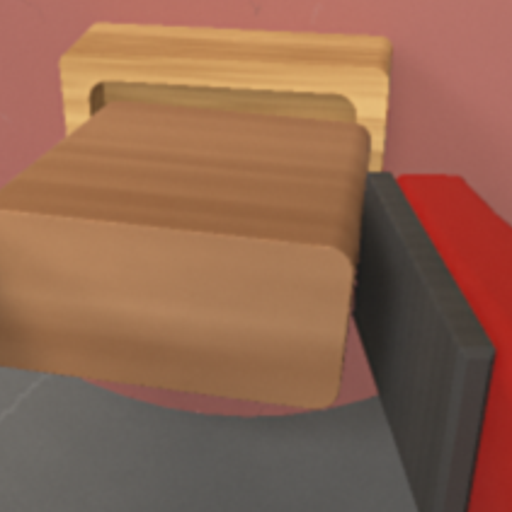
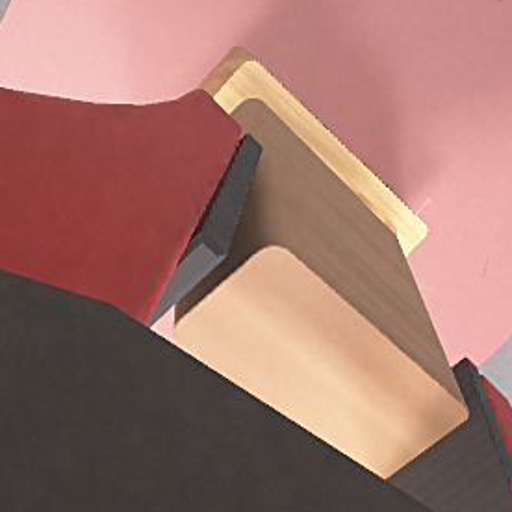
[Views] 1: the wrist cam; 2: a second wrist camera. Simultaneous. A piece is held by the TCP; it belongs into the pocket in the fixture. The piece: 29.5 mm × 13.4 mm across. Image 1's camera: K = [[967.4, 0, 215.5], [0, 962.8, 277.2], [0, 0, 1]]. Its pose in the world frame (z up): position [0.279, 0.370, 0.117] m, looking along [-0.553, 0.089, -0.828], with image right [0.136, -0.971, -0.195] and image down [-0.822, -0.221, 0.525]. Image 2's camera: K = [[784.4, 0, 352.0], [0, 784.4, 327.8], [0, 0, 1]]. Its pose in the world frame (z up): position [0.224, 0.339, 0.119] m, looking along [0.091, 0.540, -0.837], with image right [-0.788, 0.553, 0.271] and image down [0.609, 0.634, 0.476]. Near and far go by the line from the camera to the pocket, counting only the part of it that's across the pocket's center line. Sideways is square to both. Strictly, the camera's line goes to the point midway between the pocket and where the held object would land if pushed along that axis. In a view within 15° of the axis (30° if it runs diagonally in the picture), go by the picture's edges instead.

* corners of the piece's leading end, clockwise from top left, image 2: (176, 164), (253, 90), (403, 242), (332, 301)
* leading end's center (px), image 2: (296, 205)
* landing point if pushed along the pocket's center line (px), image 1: (239, 151)
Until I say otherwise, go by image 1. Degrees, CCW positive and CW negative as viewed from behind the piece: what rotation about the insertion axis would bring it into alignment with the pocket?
2°
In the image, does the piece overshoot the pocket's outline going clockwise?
Yes.
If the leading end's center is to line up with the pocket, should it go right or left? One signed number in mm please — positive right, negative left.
-2
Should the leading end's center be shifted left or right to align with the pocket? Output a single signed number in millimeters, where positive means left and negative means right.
2
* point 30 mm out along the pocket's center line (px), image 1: (155, 286)
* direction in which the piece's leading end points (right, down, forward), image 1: [0.18, -0.39, 0.90]
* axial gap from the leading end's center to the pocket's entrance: 5 mm
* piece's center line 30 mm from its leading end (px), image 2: (323, 338)
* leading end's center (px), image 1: (231, 171)
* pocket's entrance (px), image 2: (297, 205)
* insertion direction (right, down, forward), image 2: [-0.27, -0.48, 0.84]
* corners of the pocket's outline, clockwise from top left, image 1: (87, 79), (358, 94), (350, 212), (97, 192)
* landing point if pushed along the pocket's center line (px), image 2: (288, 192)
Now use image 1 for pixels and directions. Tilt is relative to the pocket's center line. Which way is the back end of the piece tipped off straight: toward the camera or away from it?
The back end is tipped toward the camera.
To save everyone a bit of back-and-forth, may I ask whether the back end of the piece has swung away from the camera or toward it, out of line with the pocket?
Toward
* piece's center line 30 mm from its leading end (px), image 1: (170, 276)
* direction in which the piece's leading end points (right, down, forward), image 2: [-0.15, -0.57, 0.81]
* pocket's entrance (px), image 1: (220, 146)
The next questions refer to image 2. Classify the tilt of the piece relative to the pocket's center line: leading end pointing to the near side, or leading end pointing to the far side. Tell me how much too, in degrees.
near side, 2°
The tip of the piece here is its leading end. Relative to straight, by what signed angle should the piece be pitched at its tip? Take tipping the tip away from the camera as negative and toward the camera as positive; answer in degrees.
-2°
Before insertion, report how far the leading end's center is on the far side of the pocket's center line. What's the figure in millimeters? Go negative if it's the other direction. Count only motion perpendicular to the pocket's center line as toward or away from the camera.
-2
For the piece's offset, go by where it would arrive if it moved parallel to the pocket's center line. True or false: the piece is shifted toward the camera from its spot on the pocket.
True
